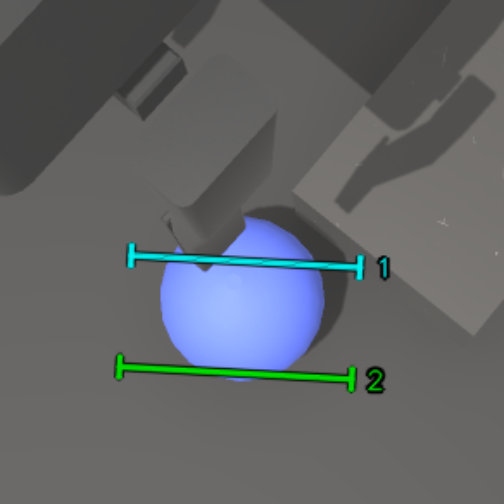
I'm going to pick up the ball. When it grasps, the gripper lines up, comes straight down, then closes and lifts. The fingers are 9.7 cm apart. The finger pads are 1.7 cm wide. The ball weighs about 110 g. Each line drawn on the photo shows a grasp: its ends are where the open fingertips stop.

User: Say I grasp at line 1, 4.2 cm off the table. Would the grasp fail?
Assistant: No.
